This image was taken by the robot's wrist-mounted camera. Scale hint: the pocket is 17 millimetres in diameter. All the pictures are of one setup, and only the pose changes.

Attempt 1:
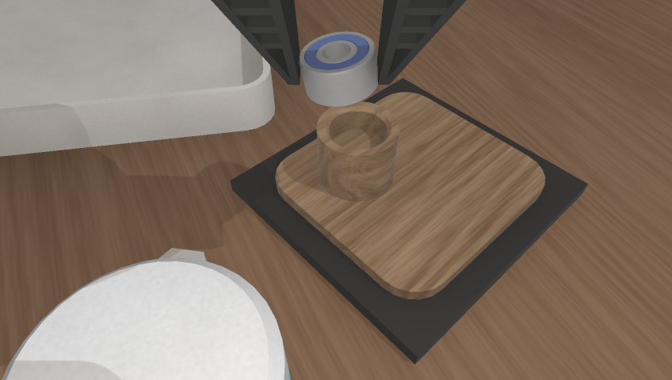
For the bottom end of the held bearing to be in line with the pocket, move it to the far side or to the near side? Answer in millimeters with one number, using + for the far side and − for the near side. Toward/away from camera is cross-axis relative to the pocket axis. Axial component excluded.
14.3

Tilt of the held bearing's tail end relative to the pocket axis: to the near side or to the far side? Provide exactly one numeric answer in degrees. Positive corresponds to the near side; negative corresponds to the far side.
0

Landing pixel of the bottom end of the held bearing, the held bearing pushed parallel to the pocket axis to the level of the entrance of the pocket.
(341, 161)

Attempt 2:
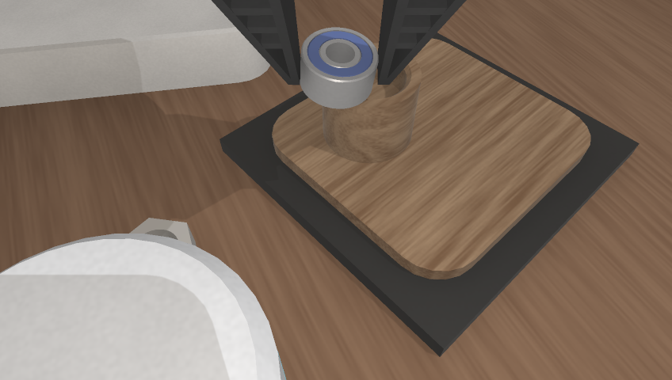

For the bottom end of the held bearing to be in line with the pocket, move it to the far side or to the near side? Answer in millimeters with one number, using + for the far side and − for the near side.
5.2

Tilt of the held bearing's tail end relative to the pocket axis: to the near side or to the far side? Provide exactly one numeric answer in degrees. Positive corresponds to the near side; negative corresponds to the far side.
6

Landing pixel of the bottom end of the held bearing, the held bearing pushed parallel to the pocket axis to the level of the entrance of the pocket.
(336, 85)

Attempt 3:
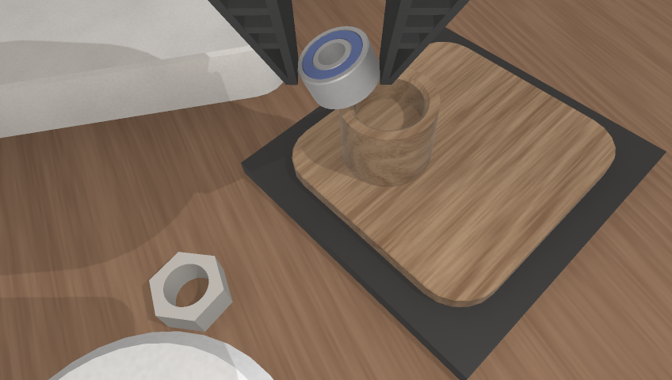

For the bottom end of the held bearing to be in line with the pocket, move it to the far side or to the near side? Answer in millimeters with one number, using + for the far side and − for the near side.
-1.1

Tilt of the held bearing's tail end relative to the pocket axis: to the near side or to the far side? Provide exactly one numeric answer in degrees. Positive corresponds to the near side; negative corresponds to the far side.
1

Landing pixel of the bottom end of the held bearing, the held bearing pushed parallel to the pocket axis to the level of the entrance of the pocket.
(346, 97)

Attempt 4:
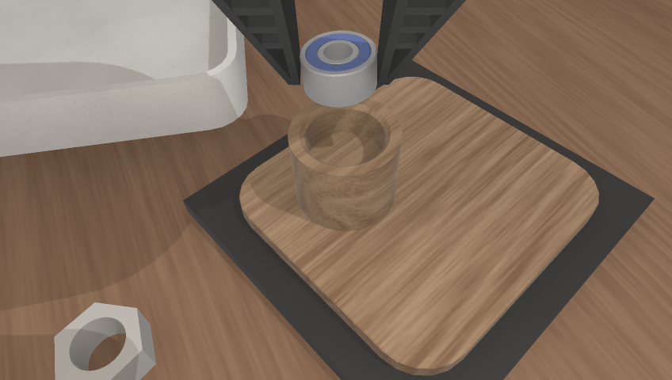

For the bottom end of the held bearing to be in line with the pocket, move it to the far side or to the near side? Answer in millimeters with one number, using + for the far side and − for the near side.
-15.6

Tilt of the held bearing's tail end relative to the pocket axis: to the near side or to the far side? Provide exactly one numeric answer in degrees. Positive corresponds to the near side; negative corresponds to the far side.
-1

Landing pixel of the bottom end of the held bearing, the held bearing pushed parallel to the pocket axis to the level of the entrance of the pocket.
(340, 84)

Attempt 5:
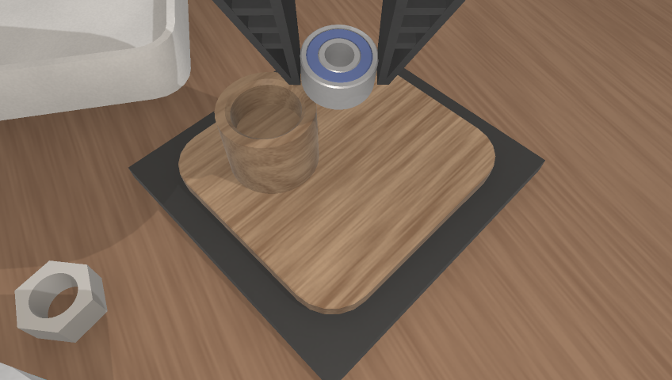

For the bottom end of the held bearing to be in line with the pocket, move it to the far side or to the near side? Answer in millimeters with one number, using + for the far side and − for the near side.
-2.1

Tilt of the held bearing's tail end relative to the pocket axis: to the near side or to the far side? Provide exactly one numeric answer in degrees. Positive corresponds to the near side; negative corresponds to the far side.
10

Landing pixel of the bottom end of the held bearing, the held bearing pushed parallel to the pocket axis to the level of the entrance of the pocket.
(337, 95)

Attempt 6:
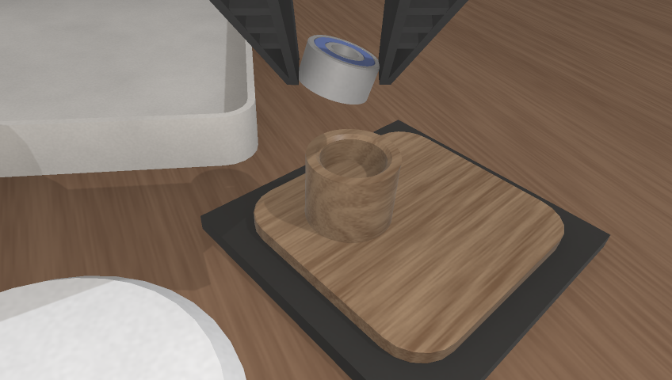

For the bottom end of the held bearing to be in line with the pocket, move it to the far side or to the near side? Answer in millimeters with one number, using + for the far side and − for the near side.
-1.3

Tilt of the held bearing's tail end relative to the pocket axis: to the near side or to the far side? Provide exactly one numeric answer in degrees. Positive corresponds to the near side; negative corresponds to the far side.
-6

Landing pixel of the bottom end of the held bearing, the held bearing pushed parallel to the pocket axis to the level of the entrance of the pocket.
(329, 149)

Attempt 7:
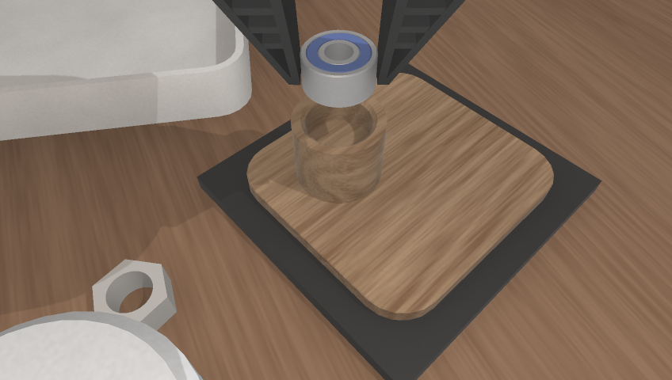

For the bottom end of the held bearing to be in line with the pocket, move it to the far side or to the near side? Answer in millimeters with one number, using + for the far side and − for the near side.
0.0

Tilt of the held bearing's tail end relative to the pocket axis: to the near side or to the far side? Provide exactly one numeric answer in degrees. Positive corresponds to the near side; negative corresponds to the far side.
0

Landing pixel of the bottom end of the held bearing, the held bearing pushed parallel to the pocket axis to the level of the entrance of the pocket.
(338, 118)
